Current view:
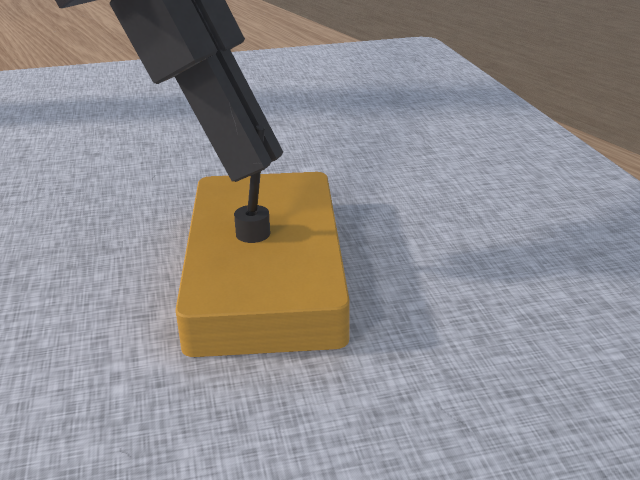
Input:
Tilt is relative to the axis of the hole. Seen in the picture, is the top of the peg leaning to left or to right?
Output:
right

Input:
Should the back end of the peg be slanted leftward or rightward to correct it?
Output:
It should be slanted leftward.

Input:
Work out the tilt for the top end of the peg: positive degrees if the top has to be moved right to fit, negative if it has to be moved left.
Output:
-8°
